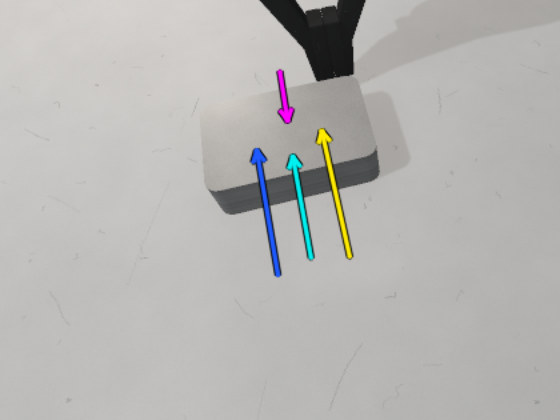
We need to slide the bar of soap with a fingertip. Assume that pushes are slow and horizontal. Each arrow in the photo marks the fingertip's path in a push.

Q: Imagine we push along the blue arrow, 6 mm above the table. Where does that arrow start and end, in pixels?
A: From [278, 274] to [256, 150]

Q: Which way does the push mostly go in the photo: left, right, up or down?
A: up

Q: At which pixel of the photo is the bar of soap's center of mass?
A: [291, 143]

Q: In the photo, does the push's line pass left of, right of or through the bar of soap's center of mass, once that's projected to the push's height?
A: Left of it

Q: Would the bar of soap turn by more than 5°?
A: Yes
